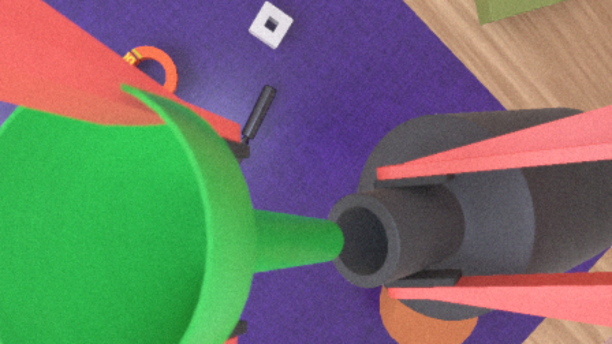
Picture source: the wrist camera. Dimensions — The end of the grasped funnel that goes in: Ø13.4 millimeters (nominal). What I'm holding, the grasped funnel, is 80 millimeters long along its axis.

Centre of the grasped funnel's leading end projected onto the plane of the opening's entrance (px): (355, 232)
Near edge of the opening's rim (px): (386, 234)
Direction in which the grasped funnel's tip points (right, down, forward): [0.41, -0.03, 0.91]
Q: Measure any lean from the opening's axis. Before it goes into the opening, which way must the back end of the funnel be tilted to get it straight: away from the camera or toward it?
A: The back end must be tilted 21.5° away from the camera.
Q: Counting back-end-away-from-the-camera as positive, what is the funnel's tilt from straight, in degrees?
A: -21.5 degrees
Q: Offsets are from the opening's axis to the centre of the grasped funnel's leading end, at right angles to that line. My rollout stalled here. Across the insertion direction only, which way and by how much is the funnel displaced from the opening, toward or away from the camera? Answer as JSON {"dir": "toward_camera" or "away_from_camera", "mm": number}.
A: {"dir": "away_from_camera", "mm": 0.8}
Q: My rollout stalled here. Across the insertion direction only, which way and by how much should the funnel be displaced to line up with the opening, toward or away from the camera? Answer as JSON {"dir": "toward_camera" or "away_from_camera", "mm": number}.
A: {"dir": "toward_camera", "mm": 0.8}
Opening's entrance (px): (359, 241)
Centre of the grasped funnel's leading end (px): (324, 240)
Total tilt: 22.2°
